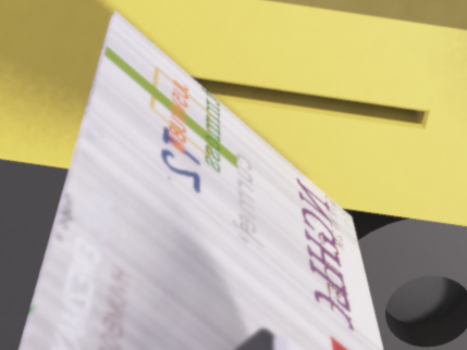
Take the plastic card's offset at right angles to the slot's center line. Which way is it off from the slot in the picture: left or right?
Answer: Left

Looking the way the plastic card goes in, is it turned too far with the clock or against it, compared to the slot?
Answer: With it

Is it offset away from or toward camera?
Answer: Toward

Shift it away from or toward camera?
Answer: Away

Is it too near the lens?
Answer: Yes
